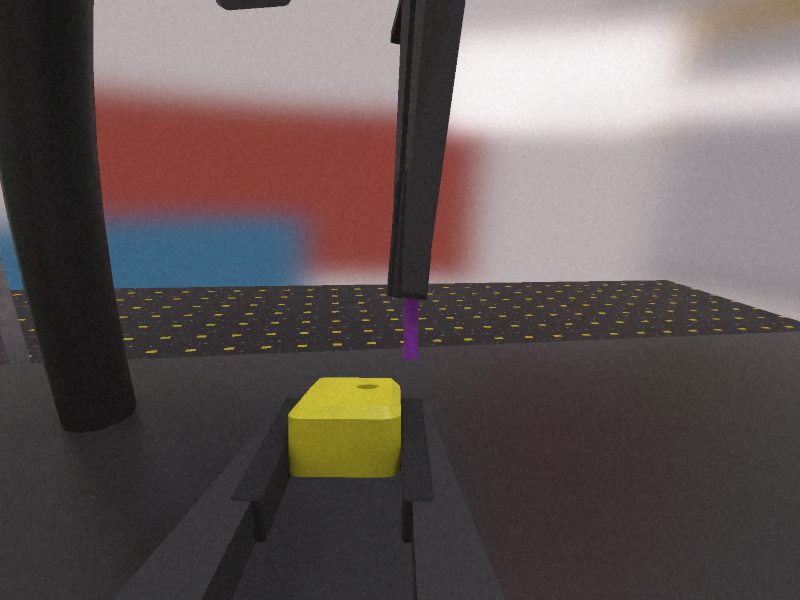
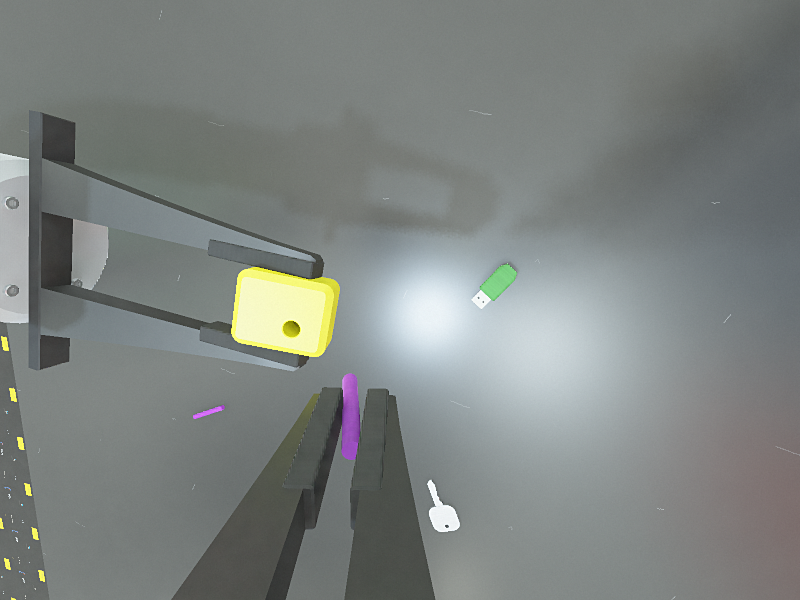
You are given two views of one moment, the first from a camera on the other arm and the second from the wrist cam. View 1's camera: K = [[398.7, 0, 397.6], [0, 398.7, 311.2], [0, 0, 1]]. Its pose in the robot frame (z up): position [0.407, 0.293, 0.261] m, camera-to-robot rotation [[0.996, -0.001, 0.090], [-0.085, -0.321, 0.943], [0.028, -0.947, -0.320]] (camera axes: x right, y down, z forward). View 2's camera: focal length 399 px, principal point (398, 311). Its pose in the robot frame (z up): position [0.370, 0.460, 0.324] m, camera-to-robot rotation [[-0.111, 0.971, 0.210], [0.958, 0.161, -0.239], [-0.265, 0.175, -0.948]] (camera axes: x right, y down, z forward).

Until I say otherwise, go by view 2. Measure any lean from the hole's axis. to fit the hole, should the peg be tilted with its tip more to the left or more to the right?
right

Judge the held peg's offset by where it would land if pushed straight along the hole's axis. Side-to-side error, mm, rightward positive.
20.3 mm

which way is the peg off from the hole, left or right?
right

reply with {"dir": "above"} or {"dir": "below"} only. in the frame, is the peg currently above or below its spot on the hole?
{"dir": "below"}

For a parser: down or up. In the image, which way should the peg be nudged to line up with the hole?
up
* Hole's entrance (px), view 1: (367, 385)
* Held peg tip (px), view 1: (410, 358)
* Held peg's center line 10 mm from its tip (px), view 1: (410, 329)
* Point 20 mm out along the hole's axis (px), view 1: (367, 314)
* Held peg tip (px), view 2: (350, 380)
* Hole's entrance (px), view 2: (291, 329)
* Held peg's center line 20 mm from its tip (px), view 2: (350, 407)
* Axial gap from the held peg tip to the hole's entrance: 3.5 mm
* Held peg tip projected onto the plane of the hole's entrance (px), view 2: (351, 376)
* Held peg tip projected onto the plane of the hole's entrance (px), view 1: (410, 368)

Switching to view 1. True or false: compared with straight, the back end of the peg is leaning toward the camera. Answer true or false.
false

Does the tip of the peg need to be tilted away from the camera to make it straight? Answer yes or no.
yes
